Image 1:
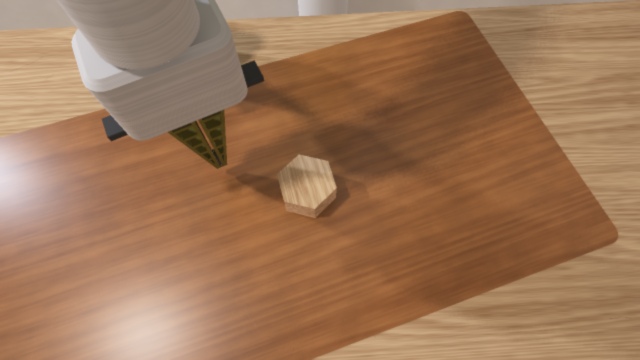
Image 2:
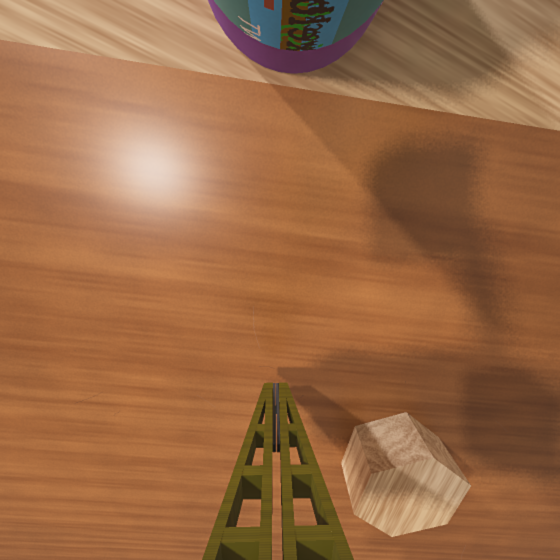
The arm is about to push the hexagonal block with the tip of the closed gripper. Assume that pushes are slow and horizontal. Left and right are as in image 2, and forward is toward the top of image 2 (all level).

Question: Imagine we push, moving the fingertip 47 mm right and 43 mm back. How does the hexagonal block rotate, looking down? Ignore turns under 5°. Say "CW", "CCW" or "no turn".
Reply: no turn

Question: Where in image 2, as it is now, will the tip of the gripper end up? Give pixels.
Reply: (370, 455)

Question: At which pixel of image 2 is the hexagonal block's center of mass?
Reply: (399, 473)
